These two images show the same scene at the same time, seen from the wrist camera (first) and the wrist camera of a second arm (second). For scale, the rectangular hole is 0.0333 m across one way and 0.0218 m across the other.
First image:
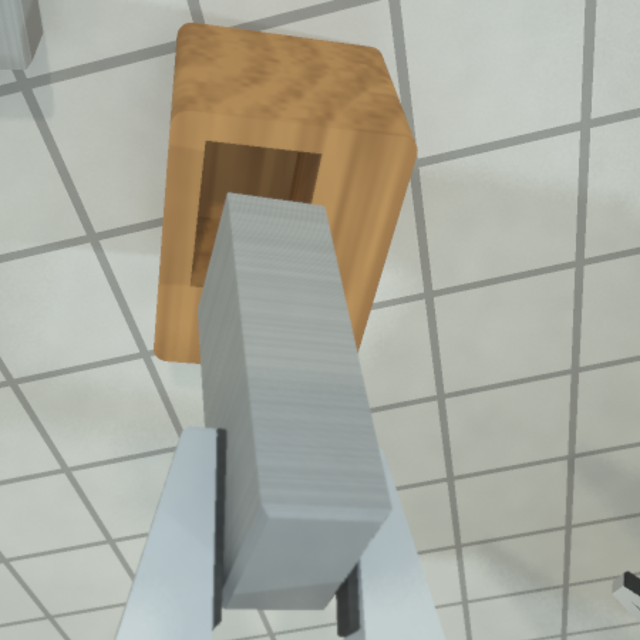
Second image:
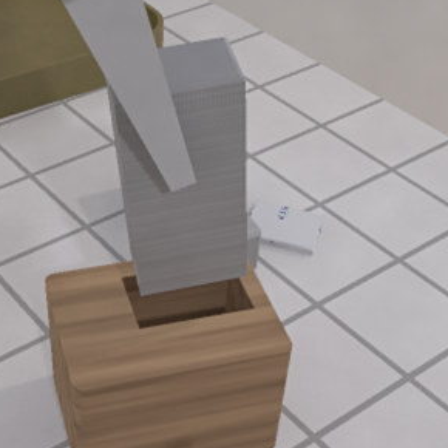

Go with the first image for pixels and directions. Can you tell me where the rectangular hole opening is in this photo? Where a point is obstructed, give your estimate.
(252, 224)
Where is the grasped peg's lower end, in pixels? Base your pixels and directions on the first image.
(257, 256)
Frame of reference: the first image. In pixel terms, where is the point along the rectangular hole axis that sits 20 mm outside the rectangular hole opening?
(256, 284)
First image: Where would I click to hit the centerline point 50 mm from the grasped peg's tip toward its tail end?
(286, 479)
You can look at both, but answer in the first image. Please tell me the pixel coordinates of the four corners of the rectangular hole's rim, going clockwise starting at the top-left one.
(205, 140), (322, 153), (292, 295), (190, 286)
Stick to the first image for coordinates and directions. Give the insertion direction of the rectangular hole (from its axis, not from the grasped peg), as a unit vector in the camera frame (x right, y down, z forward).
[-0.05, -0.69, 0.72]
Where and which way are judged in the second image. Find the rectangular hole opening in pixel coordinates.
(186, 292)
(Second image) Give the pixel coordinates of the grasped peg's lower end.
(187, 265)
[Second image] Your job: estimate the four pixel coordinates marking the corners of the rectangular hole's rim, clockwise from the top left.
(120, 277), (230, 259), (254, 308), (139, 329)
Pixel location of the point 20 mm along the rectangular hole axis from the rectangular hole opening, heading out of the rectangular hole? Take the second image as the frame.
(189, 238)
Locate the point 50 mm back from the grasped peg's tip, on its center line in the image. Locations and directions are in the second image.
(176, 119)
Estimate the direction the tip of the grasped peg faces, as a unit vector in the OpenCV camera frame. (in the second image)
[0.09, 0.67, 0.74]
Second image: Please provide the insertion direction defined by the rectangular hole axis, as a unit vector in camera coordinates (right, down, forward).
[-0.01, 0.74, 0.67]
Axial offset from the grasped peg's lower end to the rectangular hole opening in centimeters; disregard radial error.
1.08 cm
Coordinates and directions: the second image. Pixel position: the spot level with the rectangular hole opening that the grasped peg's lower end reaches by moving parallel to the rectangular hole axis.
(186, 294)
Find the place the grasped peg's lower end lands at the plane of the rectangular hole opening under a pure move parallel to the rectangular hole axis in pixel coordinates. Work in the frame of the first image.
(254, 225)
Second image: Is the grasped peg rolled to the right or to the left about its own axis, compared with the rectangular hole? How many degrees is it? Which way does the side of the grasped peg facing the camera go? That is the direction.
left, 5 degrees
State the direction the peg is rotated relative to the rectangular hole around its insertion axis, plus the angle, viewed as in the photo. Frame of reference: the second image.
clockwise, 5°
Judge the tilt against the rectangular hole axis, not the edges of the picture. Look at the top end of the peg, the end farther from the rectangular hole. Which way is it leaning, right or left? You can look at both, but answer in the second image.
Left
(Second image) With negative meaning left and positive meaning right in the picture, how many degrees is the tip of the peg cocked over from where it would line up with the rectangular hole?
5°
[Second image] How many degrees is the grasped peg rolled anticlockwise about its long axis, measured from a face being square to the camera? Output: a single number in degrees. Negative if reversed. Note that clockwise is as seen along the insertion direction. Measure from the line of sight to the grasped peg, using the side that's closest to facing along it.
8
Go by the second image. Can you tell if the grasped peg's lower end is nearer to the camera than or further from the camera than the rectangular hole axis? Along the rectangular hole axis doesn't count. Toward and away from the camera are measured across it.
nearer
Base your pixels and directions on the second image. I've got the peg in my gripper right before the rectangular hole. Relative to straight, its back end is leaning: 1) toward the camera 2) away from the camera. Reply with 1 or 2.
1
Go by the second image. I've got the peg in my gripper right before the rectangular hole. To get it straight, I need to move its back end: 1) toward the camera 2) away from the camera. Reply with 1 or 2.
2
